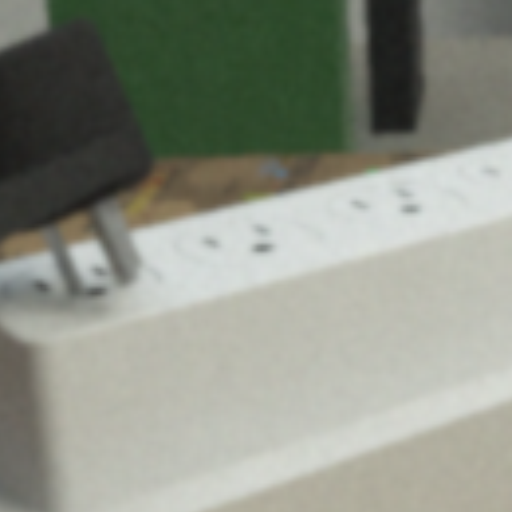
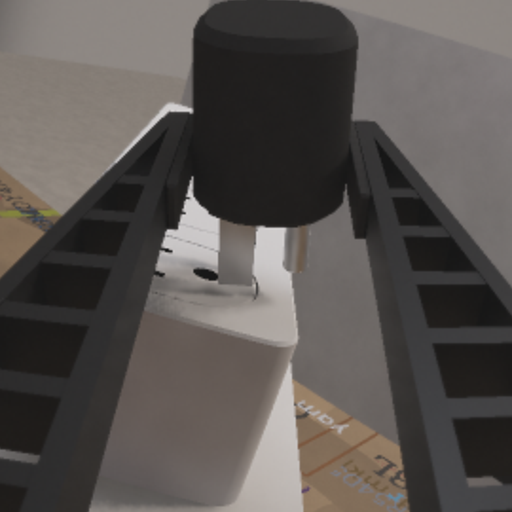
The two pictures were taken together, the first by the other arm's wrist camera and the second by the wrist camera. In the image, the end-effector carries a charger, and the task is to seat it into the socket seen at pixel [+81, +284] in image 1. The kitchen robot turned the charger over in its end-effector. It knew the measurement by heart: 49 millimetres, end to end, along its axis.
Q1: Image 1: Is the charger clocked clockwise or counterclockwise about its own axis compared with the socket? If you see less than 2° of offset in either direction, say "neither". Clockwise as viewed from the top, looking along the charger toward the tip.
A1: neither
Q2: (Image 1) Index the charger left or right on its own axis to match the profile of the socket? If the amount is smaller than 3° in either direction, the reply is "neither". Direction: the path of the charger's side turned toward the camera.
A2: neither
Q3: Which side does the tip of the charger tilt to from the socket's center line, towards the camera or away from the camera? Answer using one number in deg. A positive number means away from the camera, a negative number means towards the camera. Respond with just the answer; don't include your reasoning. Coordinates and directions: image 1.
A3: -8
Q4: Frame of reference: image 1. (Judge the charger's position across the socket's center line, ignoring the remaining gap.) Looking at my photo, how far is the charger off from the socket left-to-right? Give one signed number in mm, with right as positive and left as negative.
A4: +7.1 mm
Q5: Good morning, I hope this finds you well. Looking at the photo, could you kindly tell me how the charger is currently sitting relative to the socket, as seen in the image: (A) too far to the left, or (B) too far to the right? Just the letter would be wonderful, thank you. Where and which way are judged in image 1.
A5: B
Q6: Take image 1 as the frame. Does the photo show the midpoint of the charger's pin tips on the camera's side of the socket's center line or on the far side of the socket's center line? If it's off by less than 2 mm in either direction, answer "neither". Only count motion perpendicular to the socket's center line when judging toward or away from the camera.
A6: Camera's side
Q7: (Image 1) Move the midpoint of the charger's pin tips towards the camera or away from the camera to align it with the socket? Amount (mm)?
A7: 14.5 mm away
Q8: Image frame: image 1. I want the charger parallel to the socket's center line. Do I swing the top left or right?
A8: Right
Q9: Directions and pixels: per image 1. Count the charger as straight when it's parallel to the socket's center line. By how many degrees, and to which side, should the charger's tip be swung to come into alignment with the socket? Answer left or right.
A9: 17 degrees, left
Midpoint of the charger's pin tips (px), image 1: [118, 283]
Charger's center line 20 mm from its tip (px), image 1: [75, 188]
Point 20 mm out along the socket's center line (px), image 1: [69, 189]
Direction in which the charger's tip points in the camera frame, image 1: [0.37, 0.90, 0.24]
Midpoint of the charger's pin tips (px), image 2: [264, 266]
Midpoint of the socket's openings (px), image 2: [176, 265]
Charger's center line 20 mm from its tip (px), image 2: [269, 173]
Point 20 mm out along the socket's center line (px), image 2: [204, 168]
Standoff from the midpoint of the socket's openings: 4.4 mm
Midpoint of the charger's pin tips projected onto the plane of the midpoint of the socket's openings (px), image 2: [257, 286]
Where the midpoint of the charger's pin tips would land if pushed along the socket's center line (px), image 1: [120, 304]
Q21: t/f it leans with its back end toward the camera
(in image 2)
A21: true
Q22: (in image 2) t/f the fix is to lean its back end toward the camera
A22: false
